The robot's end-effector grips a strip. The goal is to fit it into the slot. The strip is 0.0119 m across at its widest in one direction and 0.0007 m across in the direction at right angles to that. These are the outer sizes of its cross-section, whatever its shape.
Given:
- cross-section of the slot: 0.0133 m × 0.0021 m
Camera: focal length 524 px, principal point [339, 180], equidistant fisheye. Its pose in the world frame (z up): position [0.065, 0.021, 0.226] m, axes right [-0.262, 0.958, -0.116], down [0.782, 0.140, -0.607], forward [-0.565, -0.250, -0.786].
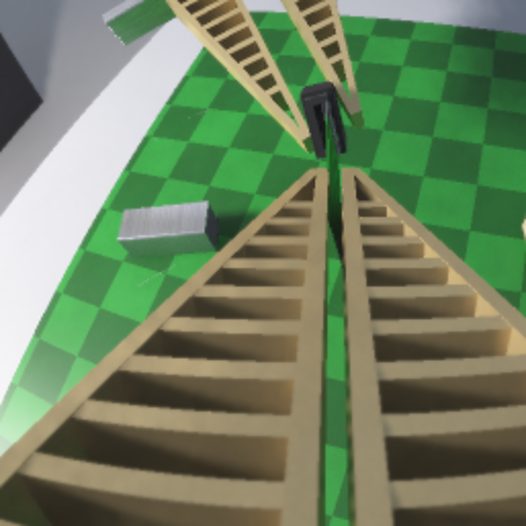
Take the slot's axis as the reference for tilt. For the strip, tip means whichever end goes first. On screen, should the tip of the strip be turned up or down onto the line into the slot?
down
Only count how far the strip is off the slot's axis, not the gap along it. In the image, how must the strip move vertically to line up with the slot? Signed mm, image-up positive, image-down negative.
-4.0 mm
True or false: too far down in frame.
False
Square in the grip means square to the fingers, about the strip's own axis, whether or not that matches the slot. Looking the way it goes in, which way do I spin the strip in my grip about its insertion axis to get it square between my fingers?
Clockwise
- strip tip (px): [331, 121]
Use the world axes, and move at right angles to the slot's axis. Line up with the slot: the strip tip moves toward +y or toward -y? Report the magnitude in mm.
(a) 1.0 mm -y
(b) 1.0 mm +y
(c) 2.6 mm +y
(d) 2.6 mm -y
d
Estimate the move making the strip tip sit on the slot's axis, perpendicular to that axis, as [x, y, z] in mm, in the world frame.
[3.0, -2.6, -2.9]
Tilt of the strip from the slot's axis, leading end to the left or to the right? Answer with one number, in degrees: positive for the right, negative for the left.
-2
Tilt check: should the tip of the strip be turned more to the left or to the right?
right
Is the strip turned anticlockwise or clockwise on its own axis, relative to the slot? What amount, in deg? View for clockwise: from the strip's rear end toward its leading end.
0 degrees
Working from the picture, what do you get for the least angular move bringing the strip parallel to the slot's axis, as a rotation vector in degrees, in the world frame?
[4, -11, -1]
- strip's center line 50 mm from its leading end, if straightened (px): [324, 174]
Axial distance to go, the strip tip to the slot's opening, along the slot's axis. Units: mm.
Unclear when looking along the axis: probably 9 to 25 mm. A look from the side would settle it.
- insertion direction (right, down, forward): [0.01, -0.30, 0.95]
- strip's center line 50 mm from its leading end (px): [335, 225]
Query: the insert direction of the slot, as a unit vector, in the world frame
[-0.77, -0.27, -0.57]
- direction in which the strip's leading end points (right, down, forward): [-0.03, -0.49, 0.87]
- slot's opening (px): [322, 126]
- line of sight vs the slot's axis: 12 degrees
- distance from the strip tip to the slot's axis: 4.9 mm
